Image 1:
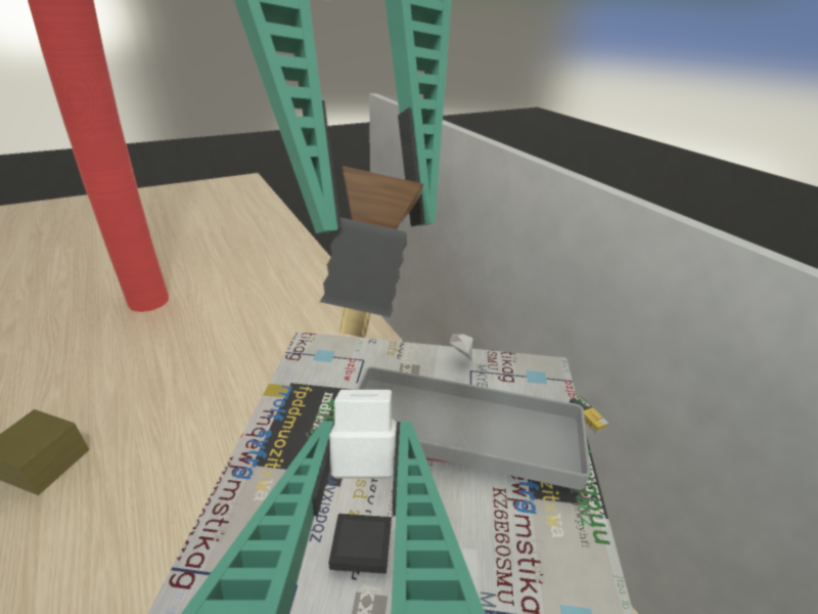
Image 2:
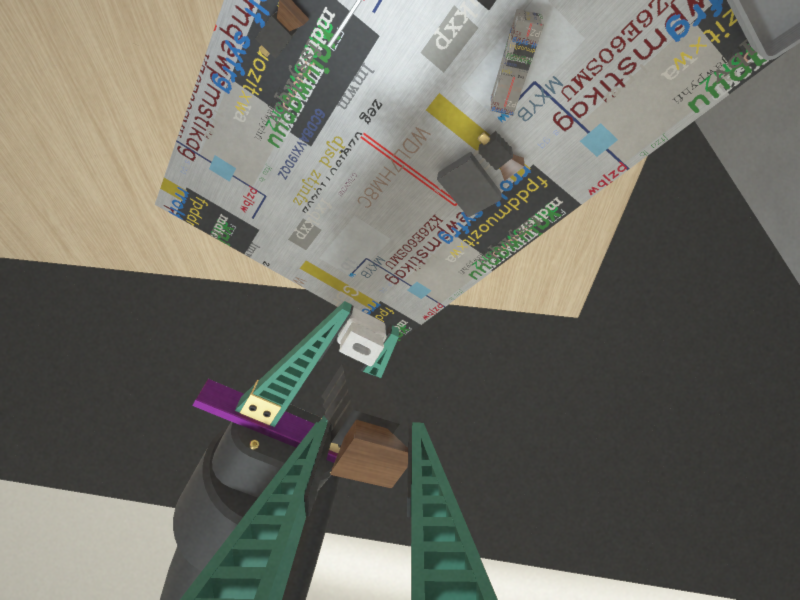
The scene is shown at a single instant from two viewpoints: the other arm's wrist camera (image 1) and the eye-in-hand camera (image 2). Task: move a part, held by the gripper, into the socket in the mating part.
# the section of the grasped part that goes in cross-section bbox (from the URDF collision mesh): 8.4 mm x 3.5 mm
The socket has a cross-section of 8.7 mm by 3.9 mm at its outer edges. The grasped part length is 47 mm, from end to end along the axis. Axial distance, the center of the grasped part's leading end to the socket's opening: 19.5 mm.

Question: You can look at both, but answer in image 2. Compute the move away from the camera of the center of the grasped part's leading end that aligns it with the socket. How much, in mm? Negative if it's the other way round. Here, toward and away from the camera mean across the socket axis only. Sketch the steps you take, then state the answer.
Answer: Image 2: tip at x=351, y=374, socket at x=361, y=349
Image 1: tip at x=352, y=334, socket at x=364, y=394
Let g be the gap along the axis, d the offset away from image 2's camera, and s the offset to the right in image 2
s ≈ -4.0 mm
In image 2 it looks 10.3 mm out along the axis: 0.47 g + 0.88 d + 0.02 s = 10.3
In image 1 it looks 17.9 mm out along the axis: 0.96 g - 0.27 d + 0.1 s = 17.9
Solving: g = 19.5 mm, d = 1.4 mm
Answer: -1.4

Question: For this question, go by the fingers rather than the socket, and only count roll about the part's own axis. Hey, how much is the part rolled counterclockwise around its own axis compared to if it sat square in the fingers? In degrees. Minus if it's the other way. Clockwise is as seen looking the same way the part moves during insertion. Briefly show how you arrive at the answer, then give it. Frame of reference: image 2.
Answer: Across its tip, its midline runs from x=342, y=371 to x=359, y=377
Square in the fingers, that would run from x=341, y=376 to x=360, y=373
So it's rolled about 33° clockwise
Answer: -33

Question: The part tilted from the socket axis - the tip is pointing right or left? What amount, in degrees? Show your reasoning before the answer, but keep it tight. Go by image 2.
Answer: Tip at x=351, y=374
30 mm back along its center line: x=364, y=427
If it were straight, that would be at x=348, y=421
The difference has a component of 16.3 px right
At about 2.93 px/mm, that's 16.3 / 2.93 = 5.6 mm
Its tail end leans asin(5.6 / 30) = 11° that way, so its tip points left
Answer: left, 11°

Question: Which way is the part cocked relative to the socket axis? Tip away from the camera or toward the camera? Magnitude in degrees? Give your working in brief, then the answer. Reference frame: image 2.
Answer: If it were straight, the part would be seen about 31° from end-on
It's seen about 38° from end-on
Its tail end leans 38 - 31 = 7° away from the camera, so its tip points toward the camera
Answer: toward, 7°
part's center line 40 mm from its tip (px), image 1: x=379, y=202
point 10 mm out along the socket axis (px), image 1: x=363, y=363
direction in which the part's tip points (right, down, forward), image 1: [-0.21, 0.97, 0.10]
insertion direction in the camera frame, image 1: [0.00, 1.00, 0.09]
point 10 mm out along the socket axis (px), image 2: x=361, y=360
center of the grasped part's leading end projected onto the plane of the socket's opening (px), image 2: x=352, y=351
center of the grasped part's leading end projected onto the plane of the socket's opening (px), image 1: x=353, y=397
